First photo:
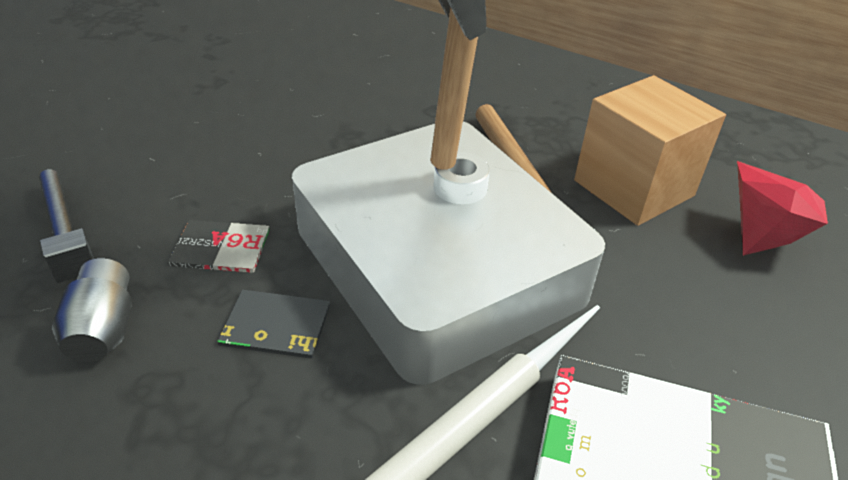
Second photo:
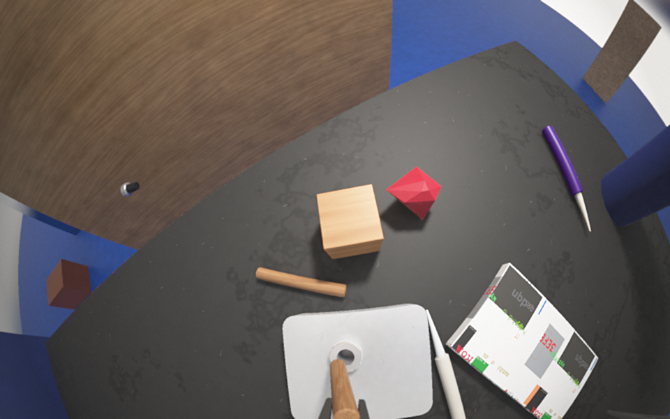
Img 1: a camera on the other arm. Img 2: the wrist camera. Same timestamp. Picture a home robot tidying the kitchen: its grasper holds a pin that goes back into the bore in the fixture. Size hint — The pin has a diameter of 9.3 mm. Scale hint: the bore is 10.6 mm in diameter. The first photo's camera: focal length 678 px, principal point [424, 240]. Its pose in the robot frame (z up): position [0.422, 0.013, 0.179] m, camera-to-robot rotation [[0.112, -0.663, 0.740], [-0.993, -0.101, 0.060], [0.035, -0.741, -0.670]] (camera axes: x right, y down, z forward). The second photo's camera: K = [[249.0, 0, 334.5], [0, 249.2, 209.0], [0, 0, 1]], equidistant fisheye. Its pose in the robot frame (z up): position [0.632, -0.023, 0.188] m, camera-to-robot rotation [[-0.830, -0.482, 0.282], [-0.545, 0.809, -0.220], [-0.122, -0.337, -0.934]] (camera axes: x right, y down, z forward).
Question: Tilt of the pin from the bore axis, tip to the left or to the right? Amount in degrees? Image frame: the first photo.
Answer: 4° left
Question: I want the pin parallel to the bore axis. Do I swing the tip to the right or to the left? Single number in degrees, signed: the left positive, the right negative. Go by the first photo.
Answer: -4
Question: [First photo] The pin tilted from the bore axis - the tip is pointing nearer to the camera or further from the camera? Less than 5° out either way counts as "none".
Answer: further
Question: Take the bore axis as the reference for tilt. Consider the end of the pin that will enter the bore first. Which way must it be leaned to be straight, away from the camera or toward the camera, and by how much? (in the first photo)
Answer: Toward the camera, 8°
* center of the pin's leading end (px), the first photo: [442, 161]
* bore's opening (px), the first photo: [462, 167]
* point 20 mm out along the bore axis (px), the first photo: [466, 119]
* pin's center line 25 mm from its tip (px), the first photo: [451, 107]
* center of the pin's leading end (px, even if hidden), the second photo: [337, 365]
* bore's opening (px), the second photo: [345, 357]
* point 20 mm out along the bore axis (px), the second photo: [342, 366]
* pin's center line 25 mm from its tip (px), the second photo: [339, 379]
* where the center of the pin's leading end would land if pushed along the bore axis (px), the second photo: [337, 365]
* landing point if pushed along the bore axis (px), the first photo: [442, 163]
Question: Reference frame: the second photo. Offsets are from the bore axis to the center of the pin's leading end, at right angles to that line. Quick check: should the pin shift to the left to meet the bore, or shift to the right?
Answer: It should shift to the right.
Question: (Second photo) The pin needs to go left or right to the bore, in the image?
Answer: Right
